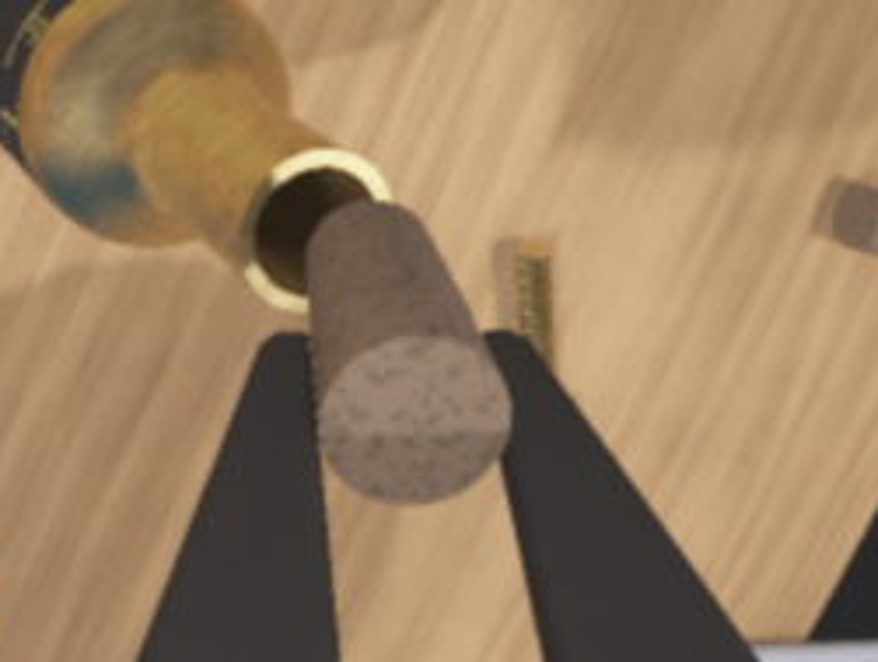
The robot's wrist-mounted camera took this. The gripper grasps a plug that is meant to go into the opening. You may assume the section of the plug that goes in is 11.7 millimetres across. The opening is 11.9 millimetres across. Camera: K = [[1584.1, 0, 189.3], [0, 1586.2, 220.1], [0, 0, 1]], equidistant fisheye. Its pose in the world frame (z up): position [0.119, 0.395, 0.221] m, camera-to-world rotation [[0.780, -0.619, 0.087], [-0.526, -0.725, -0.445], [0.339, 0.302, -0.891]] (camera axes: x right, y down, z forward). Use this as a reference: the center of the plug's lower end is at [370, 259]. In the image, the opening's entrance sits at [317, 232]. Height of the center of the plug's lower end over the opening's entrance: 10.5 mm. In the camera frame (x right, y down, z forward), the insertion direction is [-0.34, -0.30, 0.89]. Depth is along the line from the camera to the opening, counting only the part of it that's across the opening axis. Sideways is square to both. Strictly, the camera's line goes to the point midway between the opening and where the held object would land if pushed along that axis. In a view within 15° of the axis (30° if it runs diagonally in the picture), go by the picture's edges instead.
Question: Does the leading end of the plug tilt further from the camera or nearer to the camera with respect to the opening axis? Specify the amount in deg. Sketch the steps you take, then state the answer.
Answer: Leading end at [370, 259]
20 mm back along its center line: [401, 371]
If it were straight, that would be at [497, 353]
The difference has a component of 55.0 px nearer to the camera
At about 11.56 px/mm, that's 55.0 / 11.56 = 4.8 mm
Its rear end leans asin(4.8 / 20) = 14° that way, so its leading end points further from the camera
Final answer: further, 14 degrees
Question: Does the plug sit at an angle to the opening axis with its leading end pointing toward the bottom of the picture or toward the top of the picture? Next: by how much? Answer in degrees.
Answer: up, 14 degrees
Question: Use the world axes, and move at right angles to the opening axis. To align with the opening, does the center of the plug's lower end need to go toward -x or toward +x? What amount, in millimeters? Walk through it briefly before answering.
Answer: Move toward the bottom of the picture ≈ 0.8 mm, along [-0.96, -0.29, 0.00]
Move further from the camera ≈ 0.8 mm, along [0.29, -0.96, 0.00]
x: 0.8 × -0.96 + 0.8 × 0.29 = -0.5 mm
Final answer: -x, 0.5 mm
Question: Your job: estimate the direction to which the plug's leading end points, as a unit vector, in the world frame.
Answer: [0.30, -0.16, -0.94]
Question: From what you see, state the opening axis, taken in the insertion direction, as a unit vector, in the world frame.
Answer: [0.00, 0.00, -1.00]
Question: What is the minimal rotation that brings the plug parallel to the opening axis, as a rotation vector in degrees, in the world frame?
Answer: [9, 18, 0]
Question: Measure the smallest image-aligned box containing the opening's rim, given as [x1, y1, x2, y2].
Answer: [253, 165, 379, 297]
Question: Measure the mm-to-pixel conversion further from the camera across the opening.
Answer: 10.1
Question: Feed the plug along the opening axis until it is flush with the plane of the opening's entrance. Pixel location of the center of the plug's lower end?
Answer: [317, 220]
